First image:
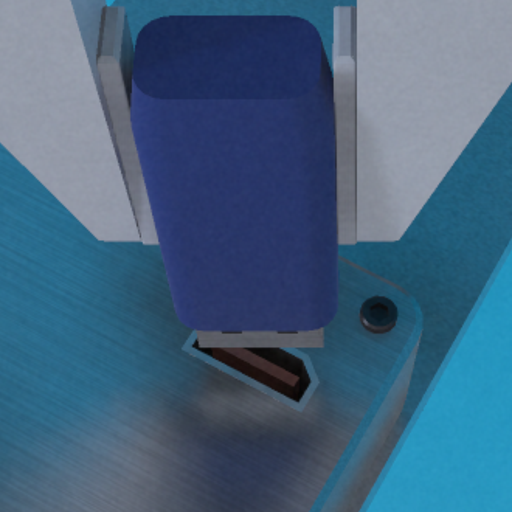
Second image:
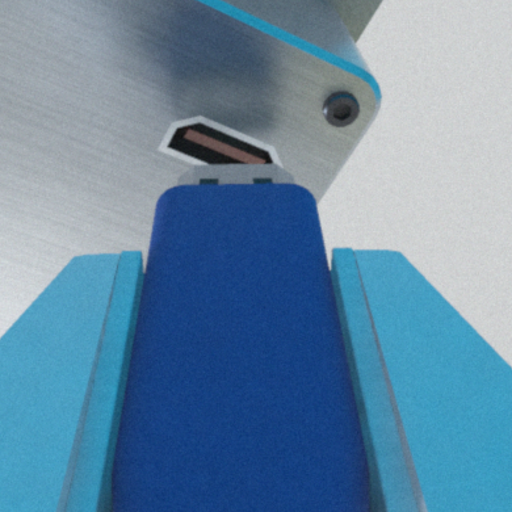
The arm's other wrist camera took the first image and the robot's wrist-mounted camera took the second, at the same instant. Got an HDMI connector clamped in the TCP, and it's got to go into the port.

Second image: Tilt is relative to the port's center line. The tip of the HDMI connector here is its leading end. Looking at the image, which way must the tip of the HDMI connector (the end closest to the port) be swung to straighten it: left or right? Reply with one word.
left
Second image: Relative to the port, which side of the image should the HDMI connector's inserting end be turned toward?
Left
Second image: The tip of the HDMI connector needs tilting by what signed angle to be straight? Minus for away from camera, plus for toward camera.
+2°
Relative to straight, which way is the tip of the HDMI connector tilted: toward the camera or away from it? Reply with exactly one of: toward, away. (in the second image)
away
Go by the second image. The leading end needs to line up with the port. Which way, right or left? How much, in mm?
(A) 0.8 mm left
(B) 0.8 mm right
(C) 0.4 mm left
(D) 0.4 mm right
A
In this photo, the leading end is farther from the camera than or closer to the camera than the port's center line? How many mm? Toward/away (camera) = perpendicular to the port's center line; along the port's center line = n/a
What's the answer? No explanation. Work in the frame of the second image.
0.1 mm closer
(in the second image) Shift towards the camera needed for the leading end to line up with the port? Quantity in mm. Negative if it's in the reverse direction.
-0.1
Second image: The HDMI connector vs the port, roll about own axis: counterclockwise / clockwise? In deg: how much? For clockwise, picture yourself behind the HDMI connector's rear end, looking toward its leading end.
28° counterclockwise
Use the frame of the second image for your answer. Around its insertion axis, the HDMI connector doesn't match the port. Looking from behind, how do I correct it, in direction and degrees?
Clockwise by 28°
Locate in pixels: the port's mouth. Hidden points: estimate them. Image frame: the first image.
[255, 357]
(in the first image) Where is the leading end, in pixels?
[262, 330]
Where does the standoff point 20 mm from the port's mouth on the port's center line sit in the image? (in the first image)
[254, 280]
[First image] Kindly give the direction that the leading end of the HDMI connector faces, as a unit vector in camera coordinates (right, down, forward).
[0.00, 0.50, 0.87]
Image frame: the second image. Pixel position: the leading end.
[235, 179]
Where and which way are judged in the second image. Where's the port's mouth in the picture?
[225, 152]
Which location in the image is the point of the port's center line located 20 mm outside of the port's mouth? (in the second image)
[236, 245]
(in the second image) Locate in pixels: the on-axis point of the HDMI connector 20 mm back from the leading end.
[237, 282]
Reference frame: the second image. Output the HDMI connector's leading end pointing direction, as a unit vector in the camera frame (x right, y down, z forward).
[-0.01, -0.49, 0.87]
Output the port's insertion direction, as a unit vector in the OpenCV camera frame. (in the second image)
[-0.07, -0.52, 0.85]
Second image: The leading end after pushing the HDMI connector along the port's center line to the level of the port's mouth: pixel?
[232, 150]
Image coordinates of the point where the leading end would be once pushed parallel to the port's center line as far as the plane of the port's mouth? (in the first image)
[262, 356]
